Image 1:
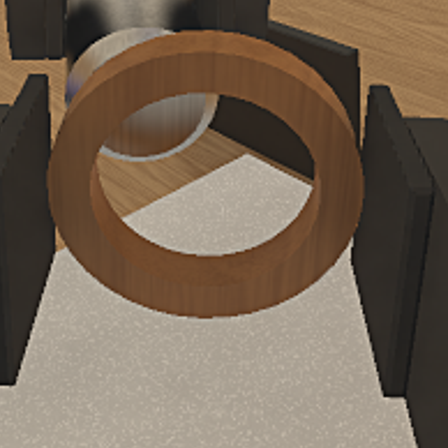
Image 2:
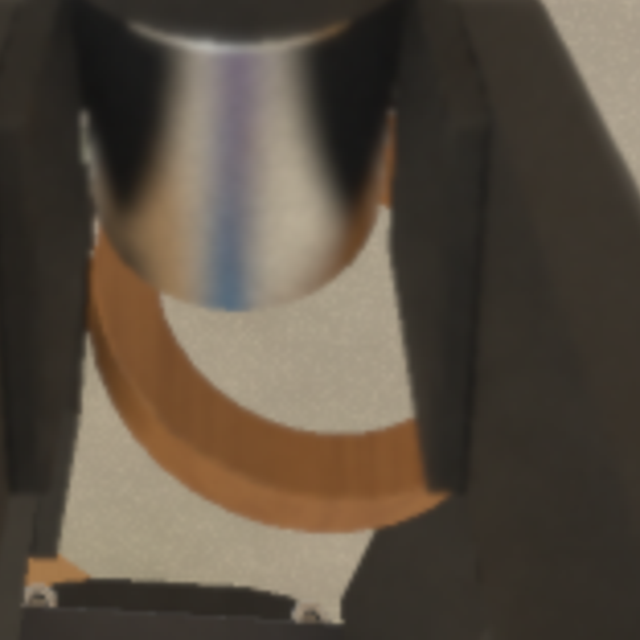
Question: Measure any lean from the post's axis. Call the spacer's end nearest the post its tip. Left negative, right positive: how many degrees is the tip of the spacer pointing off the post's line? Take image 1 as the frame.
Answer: 9°
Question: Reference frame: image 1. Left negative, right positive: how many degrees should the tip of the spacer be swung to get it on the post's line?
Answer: -9°
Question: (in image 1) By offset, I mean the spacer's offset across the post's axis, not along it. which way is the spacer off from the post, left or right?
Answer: right
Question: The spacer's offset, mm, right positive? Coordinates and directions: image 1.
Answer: 6.1 mm
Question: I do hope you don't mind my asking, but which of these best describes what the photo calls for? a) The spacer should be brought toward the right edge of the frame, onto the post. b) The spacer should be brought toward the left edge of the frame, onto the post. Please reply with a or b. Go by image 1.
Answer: b
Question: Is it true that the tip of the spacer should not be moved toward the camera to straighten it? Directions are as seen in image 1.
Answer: No
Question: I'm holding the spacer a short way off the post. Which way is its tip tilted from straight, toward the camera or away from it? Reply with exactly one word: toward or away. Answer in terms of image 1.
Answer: away
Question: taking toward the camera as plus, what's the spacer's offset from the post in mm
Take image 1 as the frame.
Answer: -2.2 mm
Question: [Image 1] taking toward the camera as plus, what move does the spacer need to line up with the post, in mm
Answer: +2.2 mm
